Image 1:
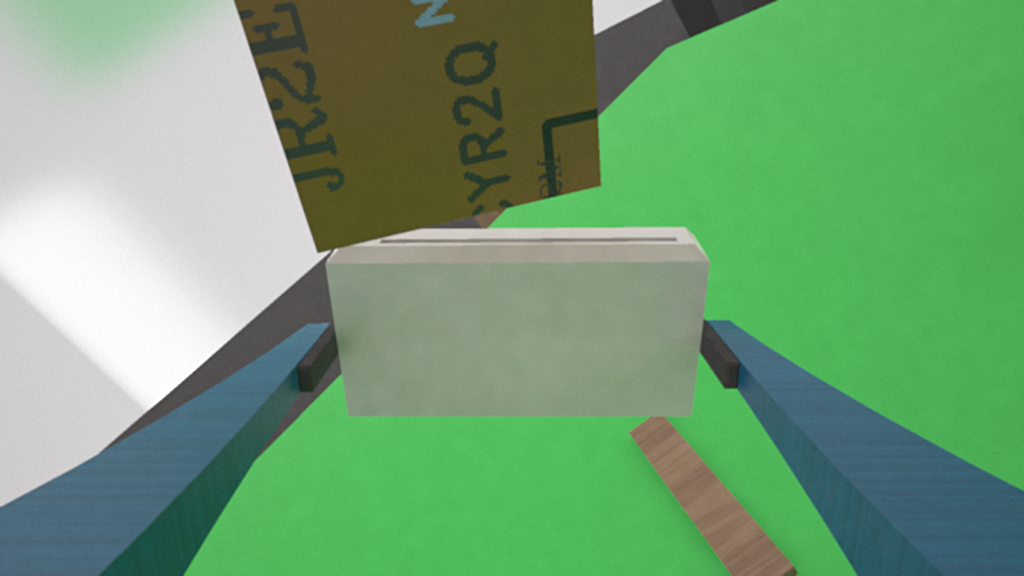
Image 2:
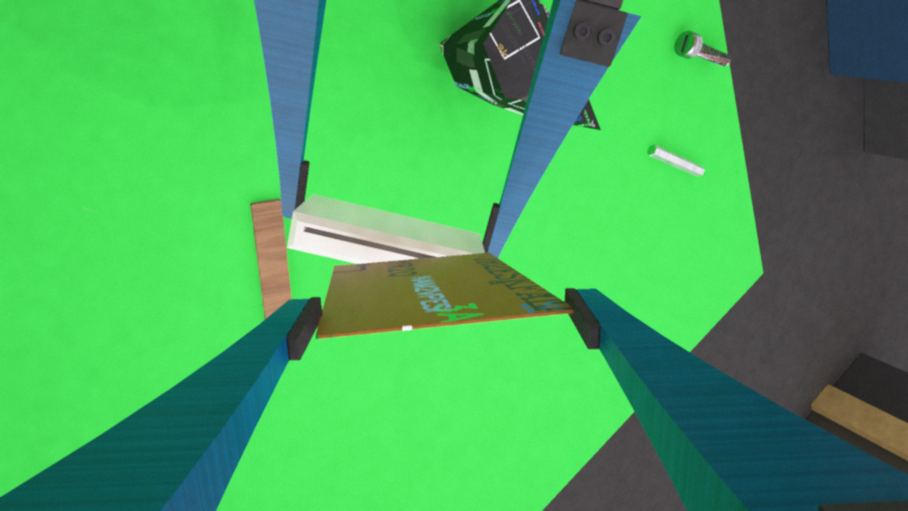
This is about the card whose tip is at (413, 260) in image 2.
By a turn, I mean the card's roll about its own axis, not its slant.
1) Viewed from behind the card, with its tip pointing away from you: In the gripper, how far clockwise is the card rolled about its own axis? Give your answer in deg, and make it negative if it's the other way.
-2

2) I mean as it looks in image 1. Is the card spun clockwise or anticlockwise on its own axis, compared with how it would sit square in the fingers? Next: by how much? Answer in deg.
2° anticlockwise

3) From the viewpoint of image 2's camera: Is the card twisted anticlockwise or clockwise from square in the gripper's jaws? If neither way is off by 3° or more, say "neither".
neither

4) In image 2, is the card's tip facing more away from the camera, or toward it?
Away

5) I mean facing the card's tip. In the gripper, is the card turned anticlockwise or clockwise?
Clockwise
